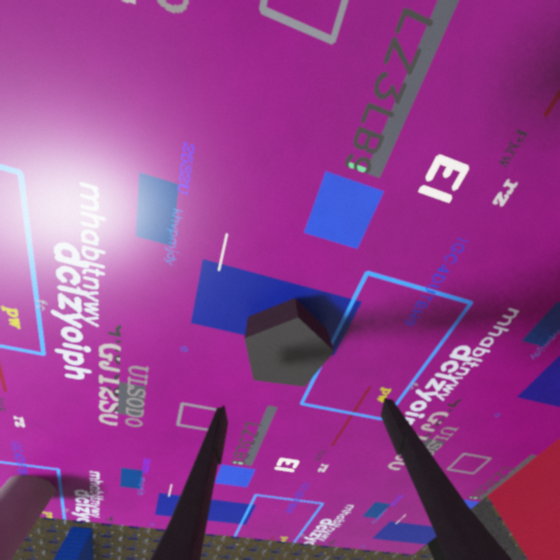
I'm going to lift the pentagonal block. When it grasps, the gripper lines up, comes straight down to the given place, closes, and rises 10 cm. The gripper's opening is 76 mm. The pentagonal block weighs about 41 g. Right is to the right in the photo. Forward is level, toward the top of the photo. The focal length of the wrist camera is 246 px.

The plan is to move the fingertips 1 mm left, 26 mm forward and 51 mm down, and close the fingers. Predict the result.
A finger catches its edge, and pushes it aside.

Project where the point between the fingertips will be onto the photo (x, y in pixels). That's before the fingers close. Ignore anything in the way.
(295, 309)
